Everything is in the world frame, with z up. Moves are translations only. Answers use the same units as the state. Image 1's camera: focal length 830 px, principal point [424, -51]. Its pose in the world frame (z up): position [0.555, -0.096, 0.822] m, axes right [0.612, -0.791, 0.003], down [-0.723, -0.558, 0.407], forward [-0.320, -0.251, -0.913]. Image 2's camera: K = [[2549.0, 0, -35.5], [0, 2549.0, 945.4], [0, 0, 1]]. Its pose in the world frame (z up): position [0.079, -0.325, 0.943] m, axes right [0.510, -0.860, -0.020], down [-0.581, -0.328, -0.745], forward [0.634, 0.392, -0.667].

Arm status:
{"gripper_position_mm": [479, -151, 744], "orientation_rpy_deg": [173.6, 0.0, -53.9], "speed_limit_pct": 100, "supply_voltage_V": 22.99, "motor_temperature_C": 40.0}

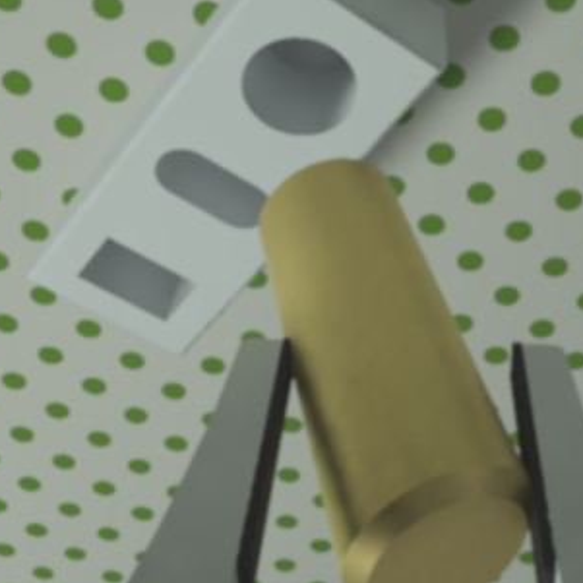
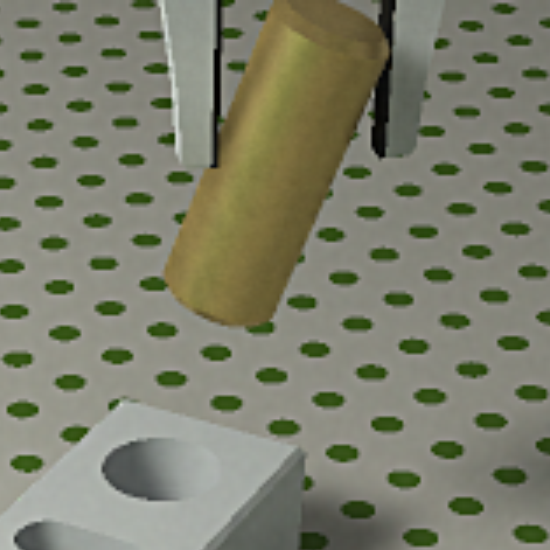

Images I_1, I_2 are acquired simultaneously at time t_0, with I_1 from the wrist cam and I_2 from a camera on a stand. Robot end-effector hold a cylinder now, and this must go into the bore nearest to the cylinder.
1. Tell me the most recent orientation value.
[173.6, 0.0, -53.9]
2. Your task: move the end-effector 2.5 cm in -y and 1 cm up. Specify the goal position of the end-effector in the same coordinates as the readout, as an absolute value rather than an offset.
[479, -176, 754]
